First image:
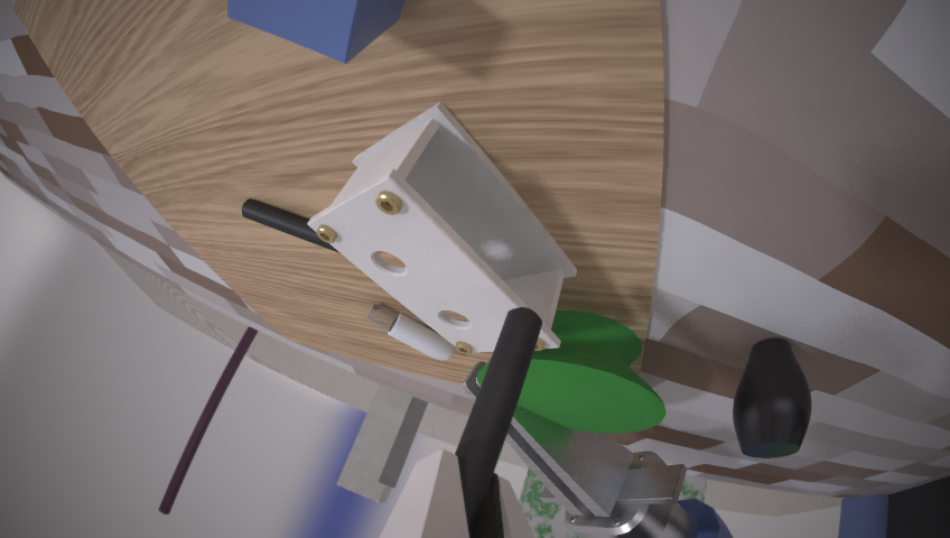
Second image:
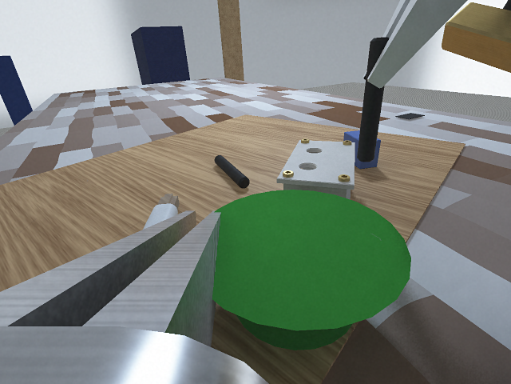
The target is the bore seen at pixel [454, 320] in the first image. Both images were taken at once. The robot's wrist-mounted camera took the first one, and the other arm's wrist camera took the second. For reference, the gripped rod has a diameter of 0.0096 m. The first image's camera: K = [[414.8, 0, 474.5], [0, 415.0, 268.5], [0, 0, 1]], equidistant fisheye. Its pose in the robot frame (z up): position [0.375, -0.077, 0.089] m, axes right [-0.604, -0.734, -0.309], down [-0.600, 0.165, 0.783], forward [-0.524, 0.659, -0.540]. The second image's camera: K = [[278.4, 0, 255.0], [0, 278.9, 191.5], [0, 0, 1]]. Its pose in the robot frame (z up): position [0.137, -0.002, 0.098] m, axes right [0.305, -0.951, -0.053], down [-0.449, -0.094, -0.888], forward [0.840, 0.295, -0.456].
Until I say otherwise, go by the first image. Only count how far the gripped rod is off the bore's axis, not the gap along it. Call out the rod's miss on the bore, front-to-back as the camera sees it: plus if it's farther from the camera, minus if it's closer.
-27.1 mm
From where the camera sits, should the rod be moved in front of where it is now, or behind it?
behind
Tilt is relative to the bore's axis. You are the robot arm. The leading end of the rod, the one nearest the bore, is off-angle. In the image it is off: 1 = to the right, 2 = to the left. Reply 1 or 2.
1
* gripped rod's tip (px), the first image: (526, 314)
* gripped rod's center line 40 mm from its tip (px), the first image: (475, 460)
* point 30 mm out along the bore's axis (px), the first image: (421, 404)
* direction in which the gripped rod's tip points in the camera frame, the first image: [0.33, -0.76, 0.56]
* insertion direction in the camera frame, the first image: [0.31, -0.78, 0.54]
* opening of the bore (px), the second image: (307, 166)
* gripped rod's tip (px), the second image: (365, 160)
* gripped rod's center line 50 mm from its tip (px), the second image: (377, 67)
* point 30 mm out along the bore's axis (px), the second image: (309, 117)
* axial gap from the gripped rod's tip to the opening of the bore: 4.3 mm
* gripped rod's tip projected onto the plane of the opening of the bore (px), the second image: (364, 167)
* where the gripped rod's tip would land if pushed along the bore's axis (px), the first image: (530, 301)
